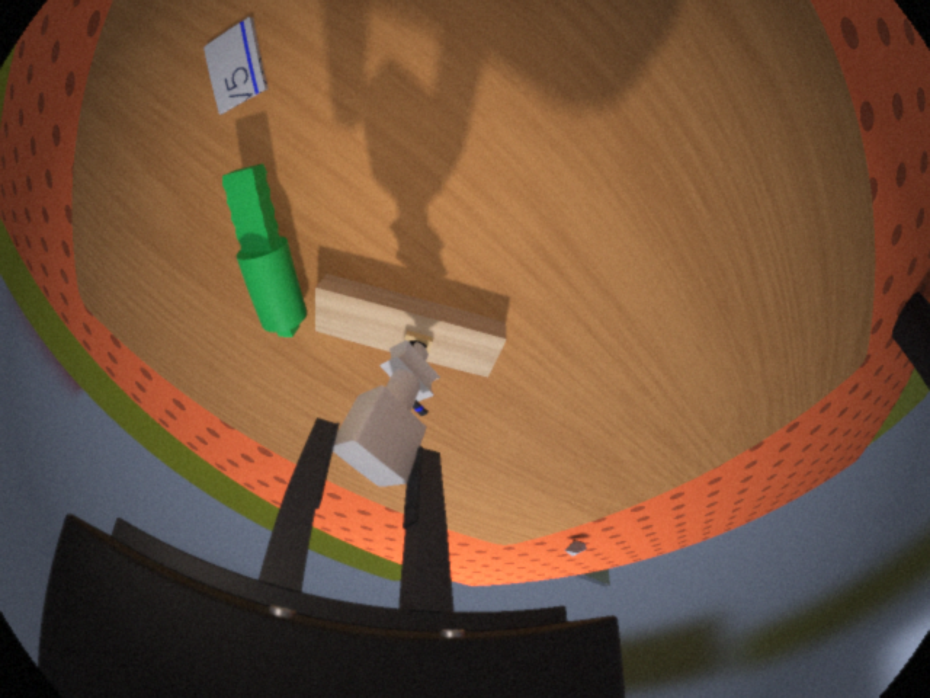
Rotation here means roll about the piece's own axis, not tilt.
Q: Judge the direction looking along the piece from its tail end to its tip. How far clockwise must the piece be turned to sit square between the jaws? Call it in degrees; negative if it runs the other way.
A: -27
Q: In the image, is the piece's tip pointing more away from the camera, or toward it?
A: Away
